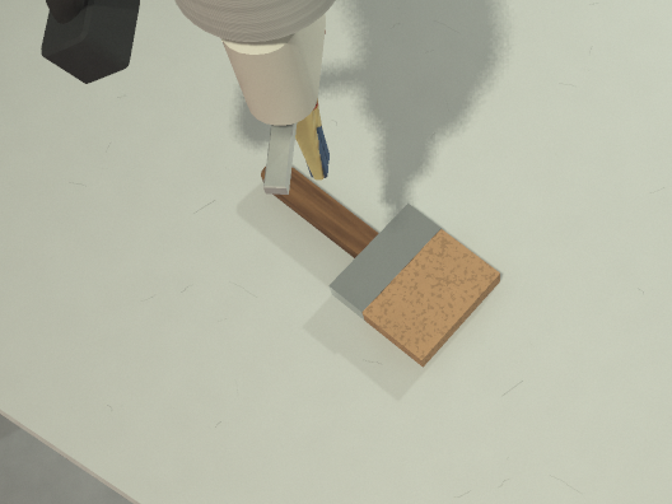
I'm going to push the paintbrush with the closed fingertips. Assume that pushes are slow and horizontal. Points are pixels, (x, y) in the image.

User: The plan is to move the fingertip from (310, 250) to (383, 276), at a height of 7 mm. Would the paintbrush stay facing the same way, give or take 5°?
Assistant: No

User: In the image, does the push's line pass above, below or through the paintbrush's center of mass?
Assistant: Below it

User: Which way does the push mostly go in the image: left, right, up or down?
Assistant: right
